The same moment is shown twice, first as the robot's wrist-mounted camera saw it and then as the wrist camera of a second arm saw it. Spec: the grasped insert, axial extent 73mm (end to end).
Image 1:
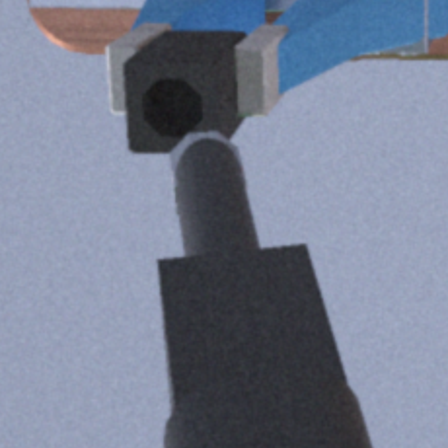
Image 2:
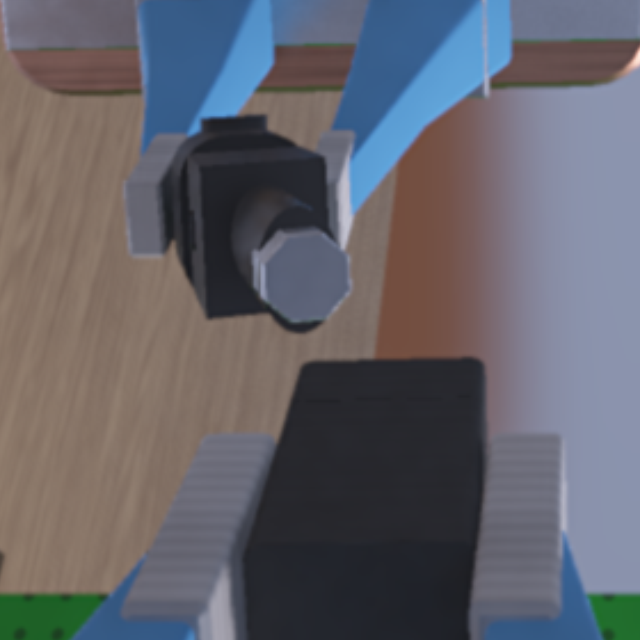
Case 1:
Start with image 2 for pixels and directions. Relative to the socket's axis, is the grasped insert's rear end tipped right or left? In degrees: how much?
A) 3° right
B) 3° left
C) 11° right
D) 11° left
D

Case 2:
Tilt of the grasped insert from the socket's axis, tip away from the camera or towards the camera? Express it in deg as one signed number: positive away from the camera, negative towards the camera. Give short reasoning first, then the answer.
Tip at (307, 278)
50 mm back along its center line: (251, 221)
If it were straight, that would be at (361, 116)
The difference has a component of 117.2 px away from the camera
At about 7.77 px/mm, that's 117.2 / 7.77 = 15.1 mm
Its rear end leans asin(15.1 / 50) = 18° that way, so its tip points towards the camera
Answer: -18

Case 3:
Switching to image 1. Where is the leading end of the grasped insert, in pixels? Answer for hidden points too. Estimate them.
(204, 160)

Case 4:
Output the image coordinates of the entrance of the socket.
(172, 108)

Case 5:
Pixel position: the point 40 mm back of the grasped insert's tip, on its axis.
(245, 370)

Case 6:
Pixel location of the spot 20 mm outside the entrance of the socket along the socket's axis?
(137, 145)

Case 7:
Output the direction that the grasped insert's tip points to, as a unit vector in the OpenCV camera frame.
[-0.24, -0.49, 0.83]

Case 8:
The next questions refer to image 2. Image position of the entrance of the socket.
(395, 440)

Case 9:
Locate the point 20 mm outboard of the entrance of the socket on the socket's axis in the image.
(413, 325)

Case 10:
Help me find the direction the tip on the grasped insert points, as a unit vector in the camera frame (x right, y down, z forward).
[0.29, -0.02, -0.96]

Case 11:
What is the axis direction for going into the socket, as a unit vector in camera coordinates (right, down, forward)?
[0.03, 0.24, -0.97]

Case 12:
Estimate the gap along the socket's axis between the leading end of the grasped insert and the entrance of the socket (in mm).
29.2 mm

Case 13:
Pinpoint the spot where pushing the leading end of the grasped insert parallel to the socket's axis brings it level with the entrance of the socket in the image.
(254, 436)

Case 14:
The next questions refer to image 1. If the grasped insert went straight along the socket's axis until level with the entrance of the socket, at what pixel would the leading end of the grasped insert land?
(246, 104)

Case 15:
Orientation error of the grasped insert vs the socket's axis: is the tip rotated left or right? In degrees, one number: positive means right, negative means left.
-16
